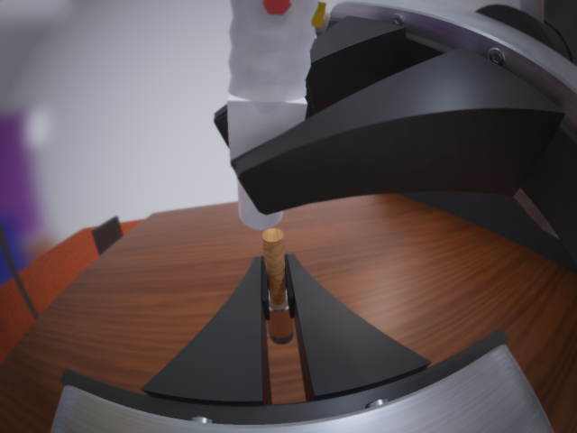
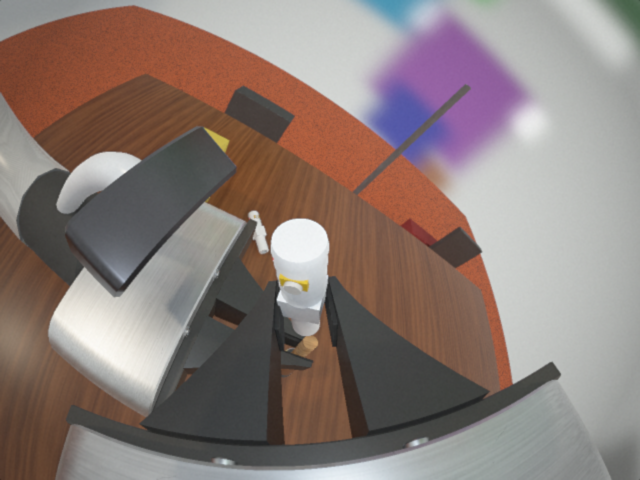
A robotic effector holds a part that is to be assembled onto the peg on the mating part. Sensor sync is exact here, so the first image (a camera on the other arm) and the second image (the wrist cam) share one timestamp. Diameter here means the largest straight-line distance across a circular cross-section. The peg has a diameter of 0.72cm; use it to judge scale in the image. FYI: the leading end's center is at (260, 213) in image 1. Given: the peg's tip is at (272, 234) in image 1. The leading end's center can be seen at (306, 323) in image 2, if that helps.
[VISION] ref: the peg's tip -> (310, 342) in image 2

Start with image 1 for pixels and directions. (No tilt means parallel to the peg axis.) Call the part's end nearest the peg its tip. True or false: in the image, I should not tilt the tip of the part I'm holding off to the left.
True
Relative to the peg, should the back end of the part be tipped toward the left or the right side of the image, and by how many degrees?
Toward the left side, 5 degrees
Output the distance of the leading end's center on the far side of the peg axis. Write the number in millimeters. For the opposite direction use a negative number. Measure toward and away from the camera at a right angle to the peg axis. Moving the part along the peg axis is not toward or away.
-6.6
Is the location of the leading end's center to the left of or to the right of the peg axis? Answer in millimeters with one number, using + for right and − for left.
-3.0
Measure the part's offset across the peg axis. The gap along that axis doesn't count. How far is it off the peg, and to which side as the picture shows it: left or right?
3.0 mm to the left
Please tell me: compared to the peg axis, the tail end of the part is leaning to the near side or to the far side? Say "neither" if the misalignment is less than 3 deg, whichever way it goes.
Near side
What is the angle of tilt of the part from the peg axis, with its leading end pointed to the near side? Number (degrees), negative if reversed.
-16
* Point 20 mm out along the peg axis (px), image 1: (268, 179)
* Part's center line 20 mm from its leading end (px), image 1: (263, 151)
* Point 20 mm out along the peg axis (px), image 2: (324, 328)
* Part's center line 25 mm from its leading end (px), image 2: (304, 299)
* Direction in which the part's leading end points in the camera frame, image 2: [-0.02, 0.62, 0.78]
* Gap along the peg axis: 13.0 mm
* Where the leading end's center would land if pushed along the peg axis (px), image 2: (298, 332)
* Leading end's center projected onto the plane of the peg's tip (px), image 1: (264, 248)
